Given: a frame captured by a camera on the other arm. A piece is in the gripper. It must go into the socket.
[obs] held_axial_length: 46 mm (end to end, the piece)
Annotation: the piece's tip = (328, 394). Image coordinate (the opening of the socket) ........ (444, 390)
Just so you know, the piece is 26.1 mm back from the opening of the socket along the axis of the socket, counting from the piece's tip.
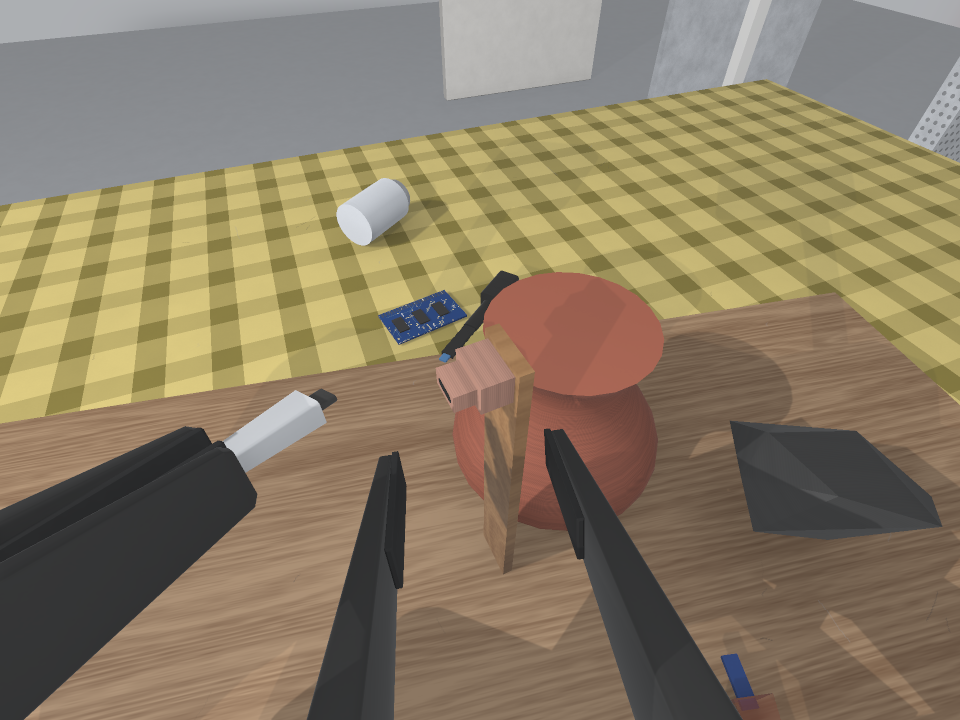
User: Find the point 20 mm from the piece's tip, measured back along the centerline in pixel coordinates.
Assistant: (255, 442)
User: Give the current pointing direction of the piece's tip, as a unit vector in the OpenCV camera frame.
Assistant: [0.62, -0.49, 0.61]
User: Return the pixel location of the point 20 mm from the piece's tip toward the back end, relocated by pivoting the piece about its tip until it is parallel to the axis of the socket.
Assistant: (243, 423)
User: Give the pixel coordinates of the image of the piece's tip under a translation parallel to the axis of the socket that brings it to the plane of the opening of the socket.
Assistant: (428, 360)
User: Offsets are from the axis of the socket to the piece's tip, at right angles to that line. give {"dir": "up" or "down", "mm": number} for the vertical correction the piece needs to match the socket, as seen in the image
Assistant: {"dir": "down", "mm": 8}
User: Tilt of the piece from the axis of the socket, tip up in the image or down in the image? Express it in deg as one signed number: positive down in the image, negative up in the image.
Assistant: -15
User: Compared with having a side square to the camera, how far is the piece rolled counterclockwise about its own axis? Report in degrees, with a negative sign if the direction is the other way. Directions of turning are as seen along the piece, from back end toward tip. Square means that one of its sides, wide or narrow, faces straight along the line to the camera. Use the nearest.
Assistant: -34
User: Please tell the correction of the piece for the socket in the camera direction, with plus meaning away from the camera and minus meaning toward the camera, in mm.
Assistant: -6 mm
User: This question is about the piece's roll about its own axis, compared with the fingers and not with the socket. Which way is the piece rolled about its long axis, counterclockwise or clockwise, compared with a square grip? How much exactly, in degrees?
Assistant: clockwise, 4 degrees
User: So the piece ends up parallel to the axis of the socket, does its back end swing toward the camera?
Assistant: no
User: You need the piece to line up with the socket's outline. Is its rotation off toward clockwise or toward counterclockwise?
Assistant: It's off toward counterclockwise.
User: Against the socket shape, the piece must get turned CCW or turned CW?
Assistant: CW
